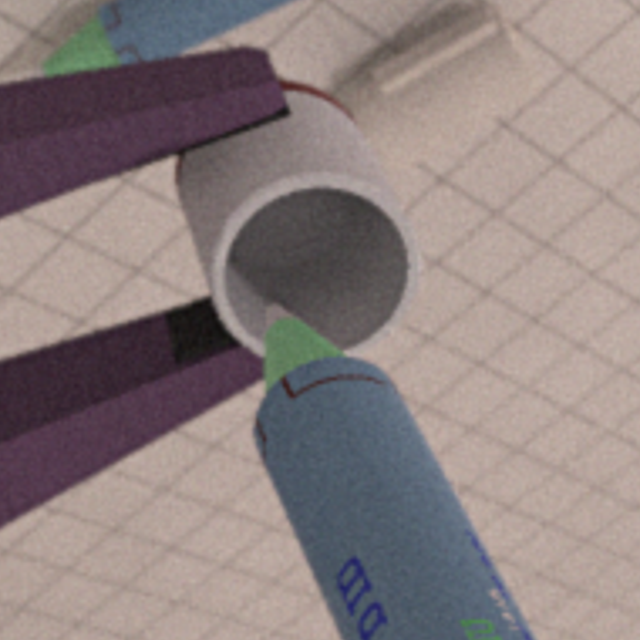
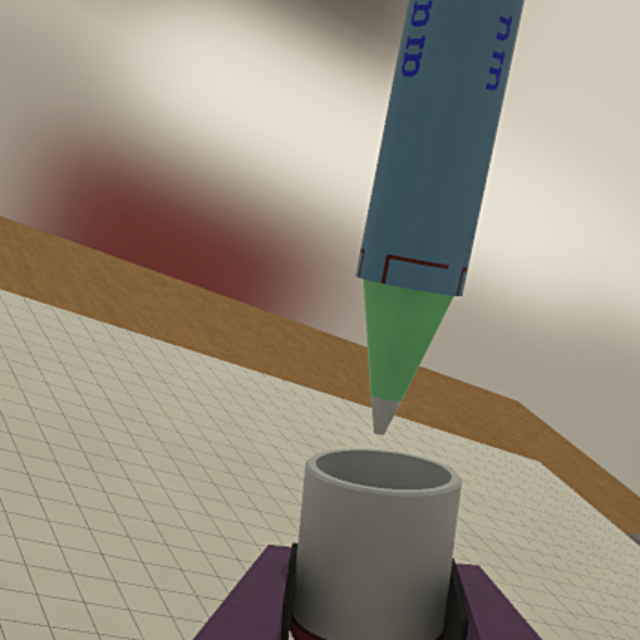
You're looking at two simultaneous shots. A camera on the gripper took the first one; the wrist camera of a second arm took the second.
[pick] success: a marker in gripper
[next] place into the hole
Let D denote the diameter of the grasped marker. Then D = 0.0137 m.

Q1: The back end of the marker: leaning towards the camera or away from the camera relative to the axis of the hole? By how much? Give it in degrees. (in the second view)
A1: 3 degrees away

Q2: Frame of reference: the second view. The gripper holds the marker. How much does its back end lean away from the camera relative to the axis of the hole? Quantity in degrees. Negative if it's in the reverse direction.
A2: 3

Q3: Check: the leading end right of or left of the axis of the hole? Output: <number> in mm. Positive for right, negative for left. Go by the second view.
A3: -1.1

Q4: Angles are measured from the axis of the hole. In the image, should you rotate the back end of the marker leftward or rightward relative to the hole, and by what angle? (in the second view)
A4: Leftward, 5°

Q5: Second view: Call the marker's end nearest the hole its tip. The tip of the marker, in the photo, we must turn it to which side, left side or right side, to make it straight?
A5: right

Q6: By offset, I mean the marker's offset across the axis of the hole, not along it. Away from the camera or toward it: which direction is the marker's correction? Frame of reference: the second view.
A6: Away from the camera.

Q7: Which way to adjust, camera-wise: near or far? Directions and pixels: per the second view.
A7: Far.
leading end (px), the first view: [273, 310]
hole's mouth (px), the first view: [317, 274]
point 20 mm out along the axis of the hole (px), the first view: [359, 371]
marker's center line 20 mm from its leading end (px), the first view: [330, 425]
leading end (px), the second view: [378, 433]
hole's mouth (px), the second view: [383, 468]
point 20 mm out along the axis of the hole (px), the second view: [399, 322]
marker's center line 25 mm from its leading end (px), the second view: [417, 241]
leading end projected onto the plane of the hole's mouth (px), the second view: [374, 479]
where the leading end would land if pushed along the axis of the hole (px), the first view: [262, 281]
